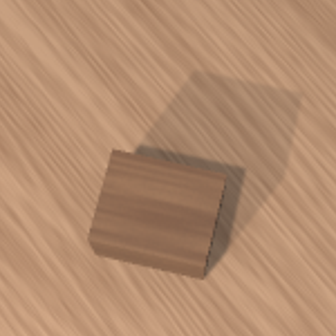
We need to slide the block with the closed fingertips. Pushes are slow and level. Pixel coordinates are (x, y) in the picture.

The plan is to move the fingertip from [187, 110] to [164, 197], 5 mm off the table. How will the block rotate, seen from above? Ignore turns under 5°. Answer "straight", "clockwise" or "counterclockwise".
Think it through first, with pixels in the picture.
In the picture, it goes mostly down.
The center of mass is at [159, 216].
The push's line passes through the center of mass.
Pushing down, through the center of mass, slides it with almost no turn.
Answer: straight
